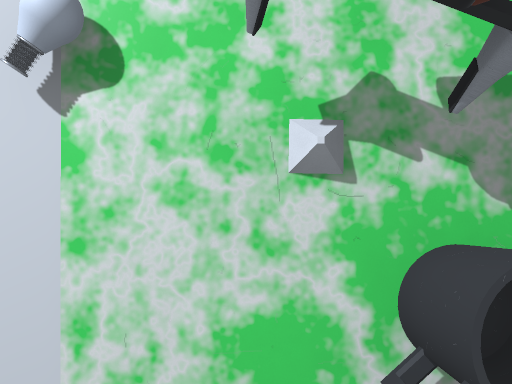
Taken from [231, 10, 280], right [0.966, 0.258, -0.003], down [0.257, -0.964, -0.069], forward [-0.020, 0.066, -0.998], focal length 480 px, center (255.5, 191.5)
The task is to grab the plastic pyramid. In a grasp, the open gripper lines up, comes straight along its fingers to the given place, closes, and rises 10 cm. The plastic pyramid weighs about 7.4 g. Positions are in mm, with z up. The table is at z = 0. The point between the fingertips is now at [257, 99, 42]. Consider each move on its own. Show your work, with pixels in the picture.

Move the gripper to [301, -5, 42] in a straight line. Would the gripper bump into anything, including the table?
Path of the gripper's tip: [352, 68] to [388, 293]
Height above the table: 42 mm to 42 mm
After 67 mm, a finger hits the mug at [480, 250].
Answer: Yes.

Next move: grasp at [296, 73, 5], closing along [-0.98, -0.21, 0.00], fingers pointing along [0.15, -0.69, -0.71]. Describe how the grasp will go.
Open fingertips: [304, 144] and [482, 152]
Their height above the table: 5 mm
Way in: a finger hits the plastic pyramid at [305, 129].
Answer: A finger hits the plastic pyramid on the way in.
